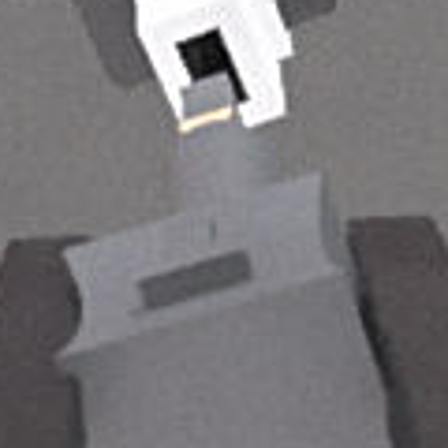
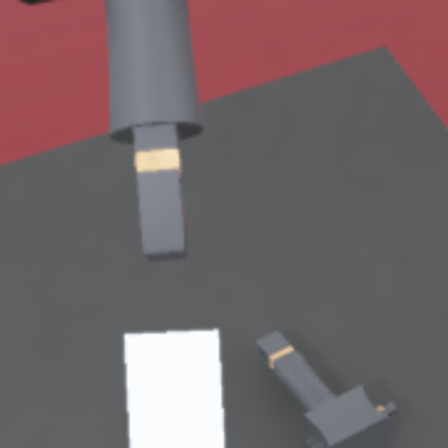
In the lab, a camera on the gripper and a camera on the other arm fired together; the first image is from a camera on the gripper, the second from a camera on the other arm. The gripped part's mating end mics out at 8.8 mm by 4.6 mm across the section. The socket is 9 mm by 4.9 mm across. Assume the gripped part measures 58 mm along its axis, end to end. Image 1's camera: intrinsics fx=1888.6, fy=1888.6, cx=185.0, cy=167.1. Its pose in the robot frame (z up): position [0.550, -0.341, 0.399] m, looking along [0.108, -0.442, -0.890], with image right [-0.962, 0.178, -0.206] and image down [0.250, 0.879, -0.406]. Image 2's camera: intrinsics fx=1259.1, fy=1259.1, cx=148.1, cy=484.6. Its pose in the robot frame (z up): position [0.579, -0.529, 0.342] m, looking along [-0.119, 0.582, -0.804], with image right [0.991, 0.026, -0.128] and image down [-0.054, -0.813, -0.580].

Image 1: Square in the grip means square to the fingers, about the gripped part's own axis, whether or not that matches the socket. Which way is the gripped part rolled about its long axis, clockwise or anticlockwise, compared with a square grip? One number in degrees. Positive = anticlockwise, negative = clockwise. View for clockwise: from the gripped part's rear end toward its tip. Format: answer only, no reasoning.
15

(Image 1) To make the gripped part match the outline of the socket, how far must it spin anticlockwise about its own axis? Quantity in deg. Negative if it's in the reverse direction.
4

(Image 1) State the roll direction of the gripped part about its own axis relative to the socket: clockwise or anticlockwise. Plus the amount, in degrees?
Clockwise, 4°

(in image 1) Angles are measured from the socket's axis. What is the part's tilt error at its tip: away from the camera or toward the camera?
The tip is off by 6° away from the camera.
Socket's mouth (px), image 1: (212,72)
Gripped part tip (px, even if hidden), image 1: (217,118)
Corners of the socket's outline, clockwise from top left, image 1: (172,43), (218,25), (251,100), (206,117)
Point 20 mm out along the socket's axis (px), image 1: (222,172)
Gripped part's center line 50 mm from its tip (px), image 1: (243,392)
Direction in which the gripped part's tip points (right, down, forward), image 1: [-0.02, -0.41, 0.91]
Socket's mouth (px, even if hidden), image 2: (171,341)
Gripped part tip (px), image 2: (166,256)
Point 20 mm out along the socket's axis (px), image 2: (161,168)
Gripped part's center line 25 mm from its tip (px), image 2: (148,33)
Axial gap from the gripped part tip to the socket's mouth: 10 mm
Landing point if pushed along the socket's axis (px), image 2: (170,341)
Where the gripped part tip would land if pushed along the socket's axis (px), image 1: (212,72)

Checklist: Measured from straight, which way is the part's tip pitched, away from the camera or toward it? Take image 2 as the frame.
The tip is pitched 5° away from the camera.
